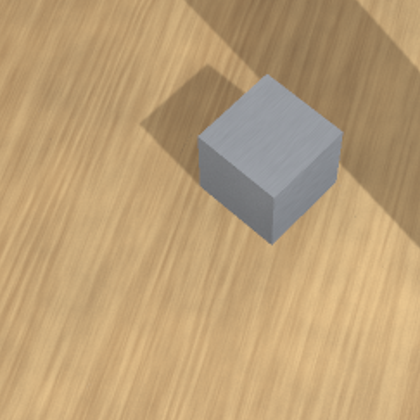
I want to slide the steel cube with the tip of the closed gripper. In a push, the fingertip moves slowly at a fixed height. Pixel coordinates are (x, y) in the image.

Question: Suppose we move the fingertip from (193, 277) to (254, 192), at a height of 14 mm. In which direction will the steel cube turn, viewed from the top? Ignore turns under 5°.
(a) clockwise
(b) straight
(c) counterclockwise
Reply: b
